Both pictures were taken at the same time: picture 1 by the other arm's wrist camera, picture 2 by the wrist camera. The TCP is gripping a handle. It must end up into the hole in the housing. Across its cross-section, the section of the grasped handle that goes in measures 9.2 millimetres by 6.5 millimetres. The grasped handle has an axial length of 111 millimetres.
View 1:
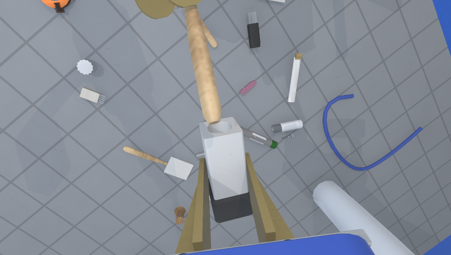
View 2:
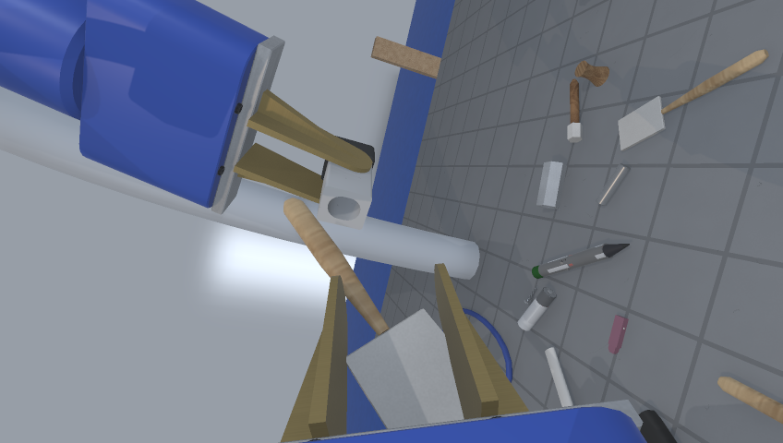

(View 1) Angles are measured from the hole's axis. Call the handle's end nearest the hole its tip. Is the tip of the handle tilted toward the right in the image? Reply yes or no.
yes
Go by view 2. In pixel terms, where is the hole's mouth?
(344, 208)
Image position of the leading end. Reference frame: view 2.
(290, 202)
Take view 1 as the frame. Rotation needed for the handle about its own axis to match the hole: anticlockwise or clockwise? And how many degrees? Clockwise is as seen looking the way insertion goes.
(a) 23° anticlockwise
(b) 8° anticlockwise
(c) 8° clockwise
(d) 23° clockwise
d
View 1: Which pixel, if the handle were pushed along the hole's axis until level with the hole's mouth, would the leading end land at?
(218, 149)
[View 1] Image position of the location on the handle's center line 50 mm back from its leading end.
(191, 13)
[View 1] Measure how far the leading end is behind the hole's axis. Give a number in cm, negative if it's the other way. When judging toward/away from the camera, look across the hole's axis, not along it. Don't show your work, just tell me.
-2.39
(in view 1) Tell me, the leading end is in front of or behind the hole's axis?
In front
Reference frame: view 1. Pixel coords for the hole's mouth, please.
(219, 126)
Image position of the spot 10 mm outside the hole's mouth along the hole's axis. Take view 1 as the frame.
(216, 108)
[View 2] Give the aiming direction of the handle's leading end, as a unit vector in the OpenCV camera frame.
[-0.56, -0.61, 0.55]
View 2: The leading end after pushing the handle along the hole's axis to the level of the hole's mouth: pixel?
(294, 187)
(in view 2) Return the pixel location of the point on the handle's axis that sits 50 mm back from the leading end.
(351, 287)
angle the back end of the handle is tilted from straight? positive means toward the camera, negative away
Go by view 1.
-34°
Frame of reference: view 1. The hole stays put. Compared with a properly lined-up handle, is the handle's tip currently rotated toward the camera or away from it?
The tip is rotated 34° toward the camera.
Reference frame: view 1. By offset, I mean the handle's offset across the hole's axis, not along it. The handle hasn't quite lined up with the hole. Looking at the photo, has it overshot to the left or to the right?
It has overshot to the left.
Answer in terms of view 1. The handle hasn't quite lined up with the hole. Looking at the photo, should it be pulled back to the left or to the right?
It should be pulled back to the right.
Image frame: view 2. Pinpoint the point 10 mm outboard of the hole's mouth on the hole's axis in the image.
(342, 221)
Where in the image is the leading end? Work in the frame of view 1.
(214, 122)
